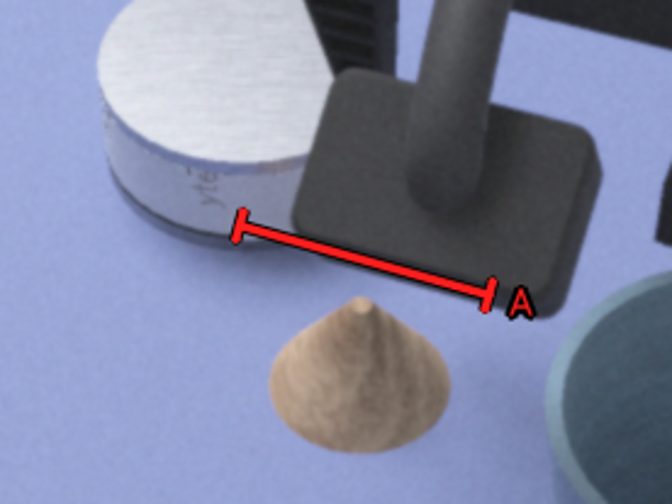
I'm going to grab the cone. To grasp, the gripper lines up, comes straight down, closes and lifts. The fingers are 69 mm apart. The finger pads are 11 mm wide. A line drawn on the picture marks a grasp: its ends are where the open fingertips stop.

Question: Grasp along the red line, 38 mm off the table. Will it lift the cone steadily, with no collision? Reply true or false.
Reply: false
